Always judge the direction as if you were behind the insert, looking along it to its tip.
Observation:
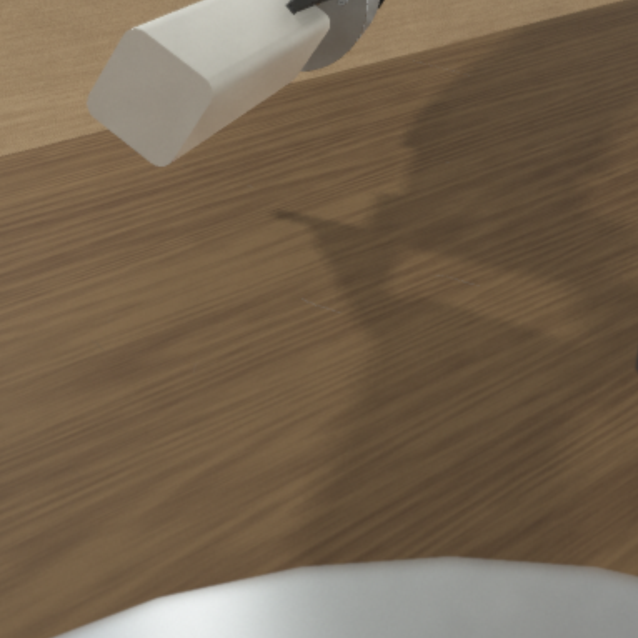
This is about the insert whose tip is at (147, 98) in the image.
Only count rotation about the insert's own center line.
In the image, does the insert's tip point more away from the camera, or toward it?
Toward

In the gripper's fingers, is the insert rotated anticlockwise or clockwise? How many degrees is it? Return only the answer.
Clockwise, 15°
